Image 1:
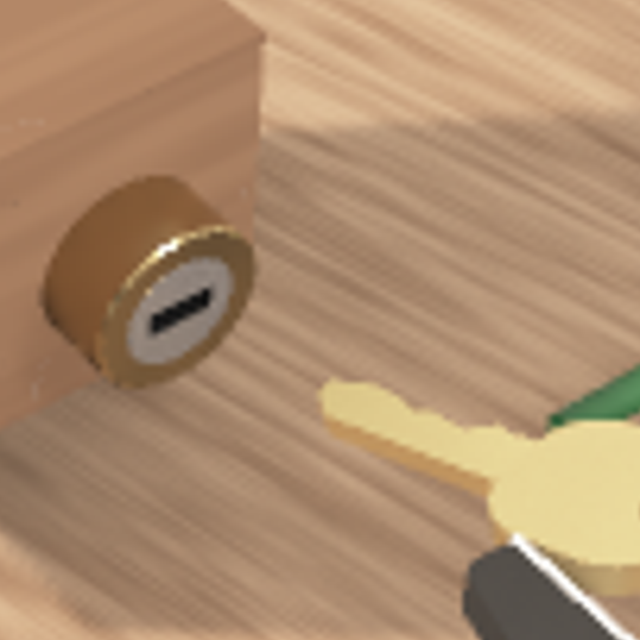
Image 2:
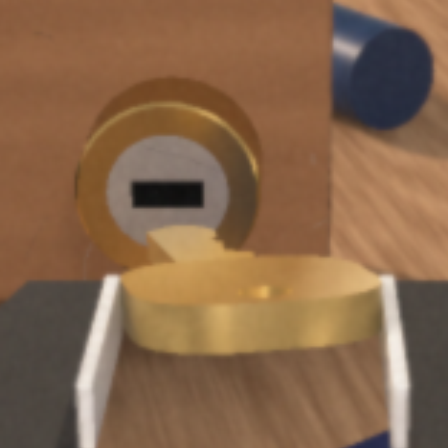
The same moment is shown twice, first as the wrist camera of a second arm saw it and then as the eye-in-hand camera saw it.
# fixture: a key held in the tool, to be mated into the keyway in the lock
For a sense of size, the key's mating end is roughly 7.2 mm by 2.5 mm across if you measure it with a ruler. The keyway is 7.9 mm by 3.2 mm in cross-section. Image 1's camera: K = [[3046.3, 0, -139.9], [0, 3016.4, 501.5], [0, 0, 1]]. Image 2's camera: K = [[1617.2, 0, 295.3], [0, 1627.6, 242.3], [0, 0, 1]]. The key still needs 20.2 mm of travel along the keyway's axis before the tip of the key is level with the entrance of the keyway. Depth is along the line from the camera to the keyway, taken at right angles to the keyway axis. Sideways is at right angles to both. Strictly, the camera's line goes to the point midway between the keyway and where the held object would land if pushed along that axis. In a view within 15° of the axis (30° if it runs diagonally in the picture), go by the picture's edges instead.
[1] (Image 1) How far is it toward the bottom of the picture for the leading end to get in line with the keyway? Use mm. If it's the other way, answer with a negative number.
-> 3.7
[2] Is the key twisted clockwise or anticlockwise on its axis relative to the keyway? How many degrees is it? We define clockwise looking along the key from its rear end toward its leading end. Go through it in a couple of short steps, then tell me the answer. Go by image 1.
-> Across its leading end, its midline runs from [319, 402] to [332, 390]
Matched to the keyway, that would run from [319, 402] to [332, 390]
So it's rolled about 0°
=> 0°
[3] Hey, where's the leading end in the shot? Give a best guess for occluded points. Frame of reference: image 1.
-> [326, 396]
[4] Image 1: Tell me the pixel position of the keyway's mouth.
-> [179, 311]
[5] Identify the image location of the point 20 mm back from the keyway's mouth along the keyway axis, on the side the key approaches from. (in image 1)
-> [301, 425]
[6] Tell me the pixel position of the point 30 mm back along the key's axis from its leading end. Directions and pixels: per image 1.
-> [584, 496]
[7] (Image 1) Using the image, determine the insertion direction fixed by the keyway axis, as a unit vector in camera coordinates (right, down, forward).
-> [-0.54, -0.61, 0.58]
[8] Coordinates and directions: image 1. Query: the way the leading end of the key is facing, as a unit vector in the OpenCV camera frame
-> [-0.70, -0.33, 0.63]
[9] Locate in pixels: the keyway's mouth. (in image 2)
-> [167, 193]
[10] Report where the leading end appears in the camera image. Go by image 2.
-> [179, 238]
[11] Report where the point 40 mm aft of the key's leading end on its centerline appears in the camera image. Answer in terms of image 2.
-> [270, 319]
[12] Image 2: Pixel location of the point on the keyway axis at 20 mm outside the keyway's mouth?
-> [152, 263]
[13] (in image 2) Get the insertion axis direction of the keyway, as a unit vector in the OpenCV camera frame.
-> [0.00, -0.36, 0.93]
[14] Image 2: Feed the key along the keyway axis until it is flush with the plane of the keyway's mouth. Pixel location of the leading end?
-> [192, 170]
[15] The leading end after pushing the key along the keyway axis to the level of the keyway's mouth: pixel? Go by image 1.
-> [202, 282]
